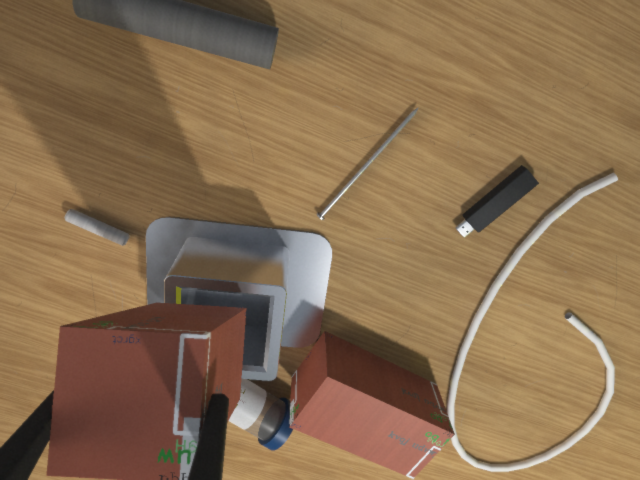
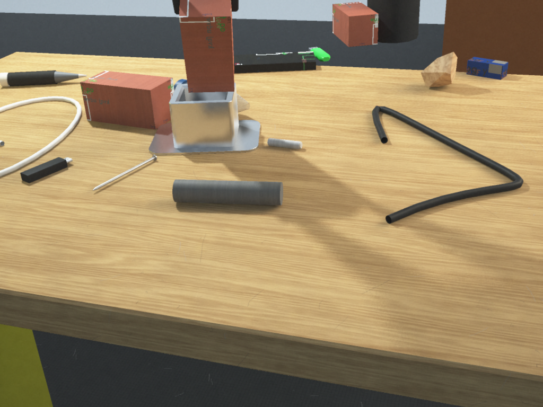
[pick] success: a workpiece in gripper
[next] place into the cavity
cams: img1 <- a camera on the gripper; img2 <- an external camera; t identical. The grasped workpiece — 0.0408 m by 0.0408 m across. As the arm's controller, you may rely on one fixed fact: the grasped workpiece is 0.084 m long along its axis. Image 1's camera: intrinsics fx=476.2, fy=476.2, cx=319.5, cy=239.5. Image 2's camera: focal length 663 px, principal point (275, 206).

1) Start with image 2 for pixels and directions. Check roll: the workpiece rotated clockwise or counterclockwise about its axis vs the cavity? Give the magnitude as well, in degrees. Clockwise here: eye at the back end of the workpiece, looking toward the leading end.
counterclockwise, 3.2°
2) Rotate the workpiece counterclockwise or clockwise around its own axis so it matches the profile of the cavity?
clockwise
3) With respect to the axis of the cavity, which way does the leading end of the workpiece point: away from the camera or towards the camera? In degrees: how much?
away, 27.7°
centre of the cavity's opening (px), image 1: (223, 331)
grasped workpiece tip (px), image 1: (198, 350)
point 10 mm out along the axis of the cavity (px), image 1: (220, 344)
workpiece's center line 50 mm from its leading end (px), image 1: (164, 375)
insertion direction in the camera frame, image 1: [-0.03, -0.42, 0.91]
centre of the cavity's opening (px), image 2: (203, 92)
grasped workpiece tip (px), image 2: (211, 75)
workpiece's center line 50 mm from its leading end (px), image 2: (208, 33)
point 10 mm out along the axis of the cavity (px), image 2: (202, 81)
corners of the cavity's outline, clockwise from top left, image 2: (184, 86), (227, 84), (224, 99), (177, 100)
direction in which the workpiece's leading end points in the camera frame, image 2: [-0.02, 0.56, 0.83]
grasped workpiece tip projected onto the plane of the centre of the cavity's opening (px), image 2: (213, 91)
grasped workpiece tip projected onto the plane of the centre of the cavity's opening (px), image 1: (204, 330)
